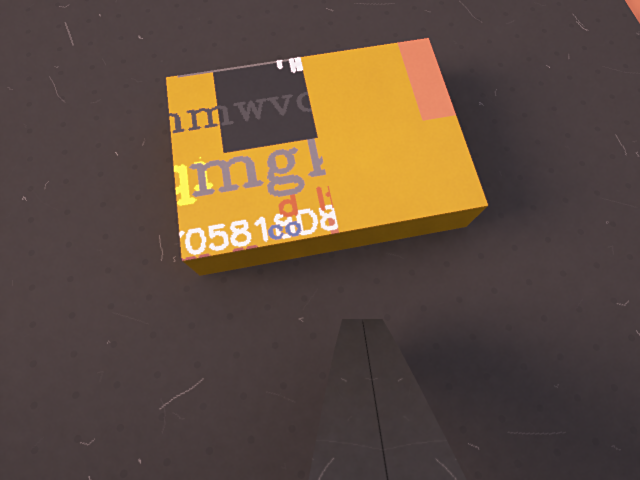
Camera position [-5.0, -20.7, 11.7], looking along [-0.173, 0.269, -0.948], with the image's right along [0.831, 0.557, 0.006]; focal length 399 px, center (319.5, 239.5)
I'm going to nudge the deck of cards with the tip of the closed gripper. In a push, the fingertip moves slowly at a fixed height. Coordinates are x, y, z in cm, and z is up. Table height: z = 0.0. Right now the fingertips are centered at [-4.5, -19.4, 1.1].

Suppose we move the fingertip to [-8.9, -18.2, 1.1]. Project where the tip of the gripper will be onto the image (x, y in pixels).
[252, 217]

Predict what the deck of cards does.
It slides, and turns clockwise by about 20° (seen from above).

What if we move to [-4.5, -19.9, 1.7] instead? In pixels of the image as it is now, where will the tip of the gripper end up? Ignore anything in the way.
[352, 355]

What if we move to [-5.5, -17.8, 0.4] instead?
[357, 276]

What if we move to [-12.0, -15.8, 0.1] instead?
[227, 125]

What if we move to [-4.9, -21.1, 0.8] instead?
[312, 391]

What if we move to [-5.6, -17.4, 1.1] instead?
[364, 256]
